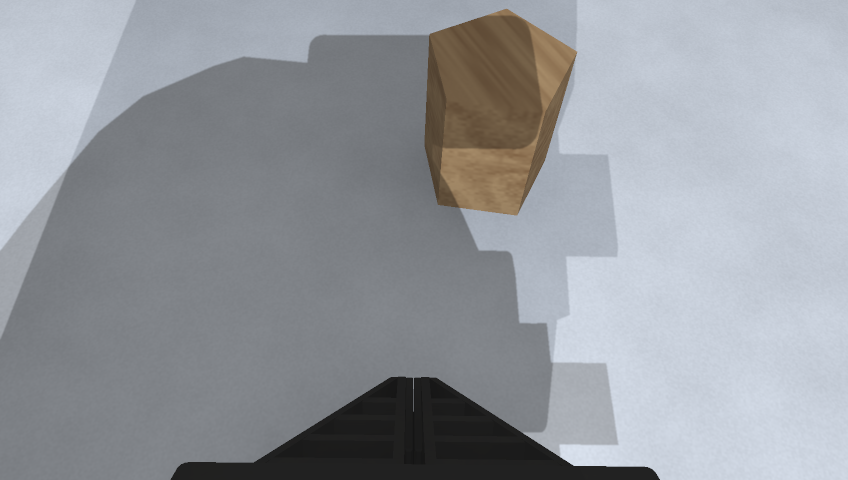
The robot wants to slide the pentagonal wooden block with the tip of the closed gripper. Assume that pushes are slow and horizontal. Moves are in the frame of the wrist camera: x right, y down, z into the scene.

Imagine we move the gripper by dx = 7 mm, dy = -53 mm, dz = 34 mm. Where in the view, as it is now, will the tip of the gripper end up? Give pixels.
(440, 164)

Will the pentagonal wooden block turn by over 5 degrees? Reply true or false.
true

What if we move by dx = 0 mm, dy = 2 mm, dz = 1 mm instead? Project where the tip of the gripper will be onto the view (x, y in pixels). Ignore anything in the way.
(413, 406)

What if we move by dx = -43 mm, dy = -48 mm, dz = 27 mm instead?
(243, 181)

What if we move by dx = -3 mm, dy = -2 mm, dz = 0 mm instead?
(399, 388)
